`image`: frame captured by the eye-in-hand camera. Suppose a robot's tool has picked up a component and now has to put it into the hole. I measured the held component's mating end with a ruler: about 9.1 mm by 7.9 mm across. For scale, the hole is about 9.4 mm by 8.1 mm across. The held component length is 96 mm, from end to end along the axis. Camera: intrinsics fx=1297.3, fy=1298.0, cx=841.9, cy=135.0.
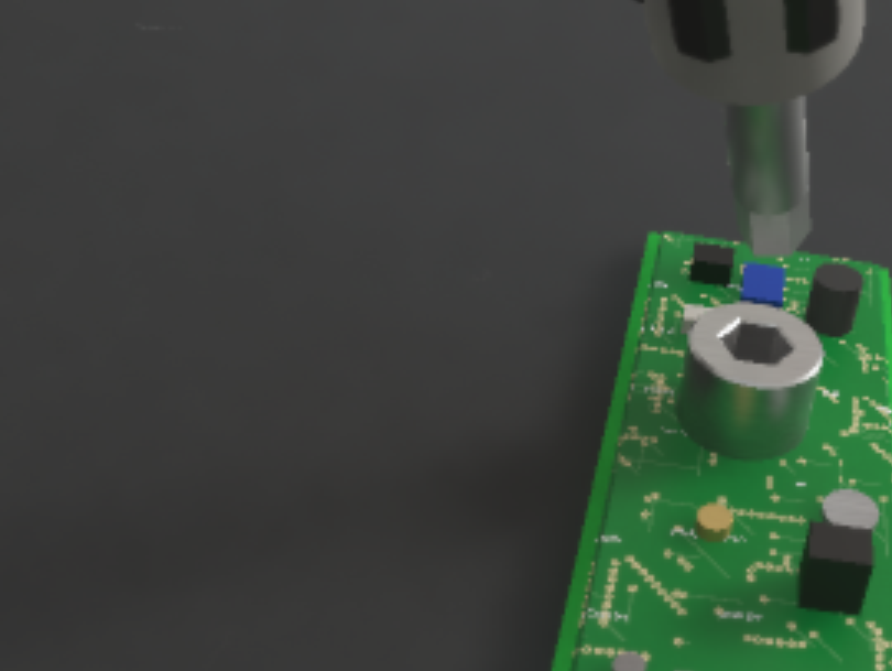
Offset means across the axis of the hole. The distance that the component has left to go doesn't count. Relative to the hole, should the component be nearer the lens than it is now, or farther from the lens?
Nearer
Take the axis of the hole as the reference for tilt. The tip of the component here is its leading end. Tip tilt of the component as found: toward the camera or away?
As found, the tip is tilted 25° away from the camera.
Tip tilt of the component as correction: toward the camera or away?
As correction, the tip should be tilted 25° toward the camera.
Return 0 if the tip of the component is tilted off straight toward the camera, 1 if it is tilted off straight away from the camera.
1
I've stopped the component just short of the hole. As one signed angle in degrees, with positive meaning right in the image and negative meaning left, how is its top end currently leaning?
-9°
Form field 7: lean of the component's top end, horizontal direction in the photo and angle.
Left, 9°
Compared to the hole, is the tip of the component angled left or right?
Right.
